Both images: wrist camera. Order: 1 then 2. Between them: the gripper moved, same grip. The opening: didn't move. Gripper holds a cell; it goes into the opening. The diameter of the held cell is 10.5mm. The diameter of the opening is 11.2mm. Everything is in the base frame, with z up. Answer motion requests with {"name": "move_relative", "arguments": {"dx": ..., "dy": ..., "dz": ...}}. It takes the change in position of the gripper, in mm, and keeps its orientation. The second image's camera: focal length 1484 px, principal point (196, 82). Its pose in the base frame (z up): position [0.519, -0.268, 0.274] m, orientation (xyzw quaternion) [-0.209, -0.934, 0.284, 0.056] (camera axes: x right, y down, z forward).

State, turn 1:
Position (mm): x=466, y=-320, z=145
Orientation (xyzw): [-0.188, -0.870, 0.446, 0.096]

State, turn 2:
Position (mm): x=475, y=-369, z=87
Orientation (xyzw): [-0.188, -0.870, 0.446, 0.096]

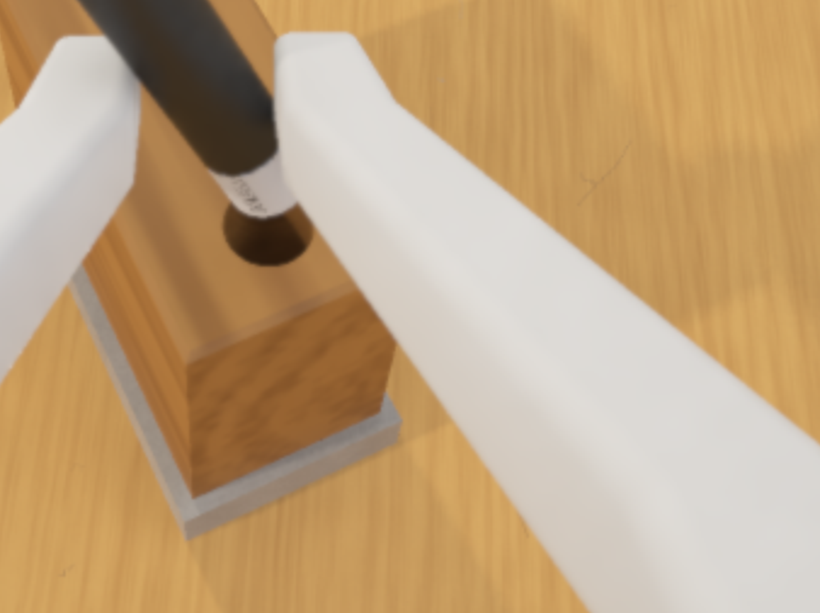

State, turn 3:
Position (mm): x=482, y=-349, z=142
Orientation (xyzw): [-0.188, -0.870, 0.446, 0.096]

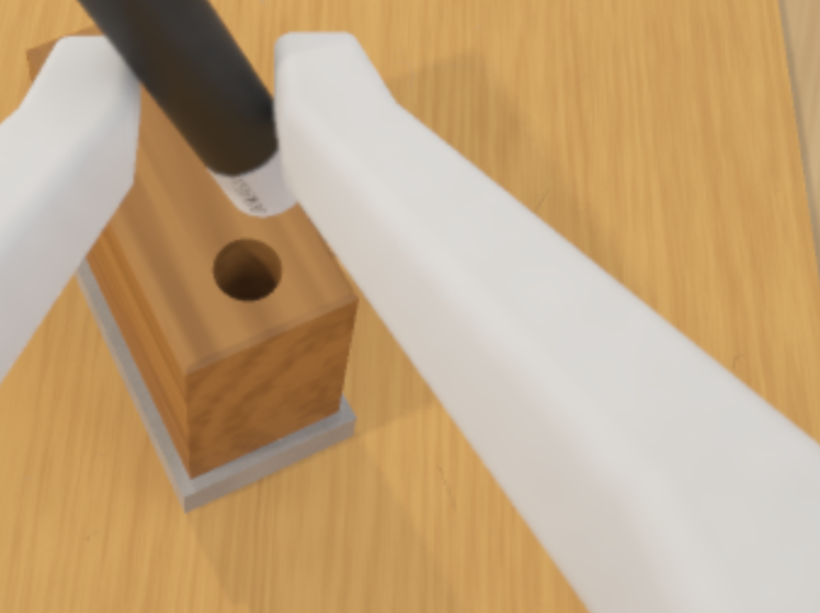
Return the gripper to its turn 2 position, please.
{"name": "move_relative", "arguments": {"dx": -7, "dy": -20, "dz": -55}}

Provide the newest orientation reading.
[-0.188, -0.870, 0.446, 0.096]

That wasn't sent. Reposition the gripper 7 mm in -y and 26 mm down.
{"name": "move_relative", "arguments": {"dx": 0, "dy": -7, "dz": -26}}
